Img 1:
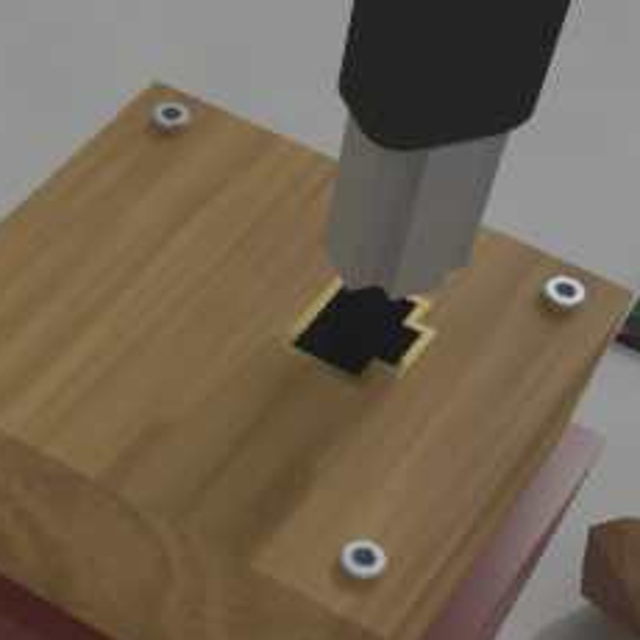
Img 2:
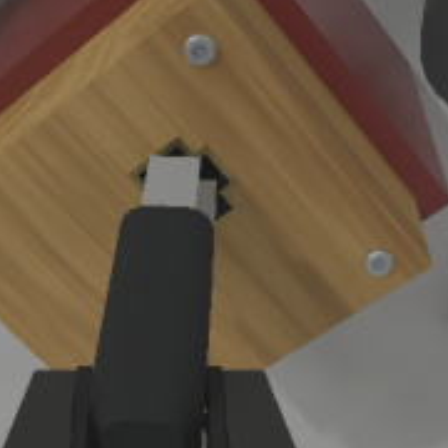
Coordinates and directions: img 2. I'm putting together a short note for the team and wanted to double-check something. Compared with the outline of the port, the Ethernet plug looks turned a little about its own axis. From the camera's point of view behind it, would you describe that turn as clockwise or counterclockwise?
Clockwise

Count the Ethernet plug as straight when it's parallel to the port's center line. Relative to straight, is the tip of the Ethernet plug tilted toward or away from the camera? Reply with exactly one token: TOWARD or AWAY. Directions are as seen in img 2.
TOWARD

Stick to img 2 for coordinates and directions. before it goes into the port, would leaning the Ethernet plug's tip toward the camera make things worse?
yes

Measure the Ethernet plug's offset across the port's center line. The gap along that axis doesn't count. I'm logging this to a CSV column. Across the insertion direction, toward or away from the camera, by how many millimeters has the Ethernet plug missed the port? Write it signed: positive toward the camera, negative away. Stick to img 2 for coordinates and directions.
2.6

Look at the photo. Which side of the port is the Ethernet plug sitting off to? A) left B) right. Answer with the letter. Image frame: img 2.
A
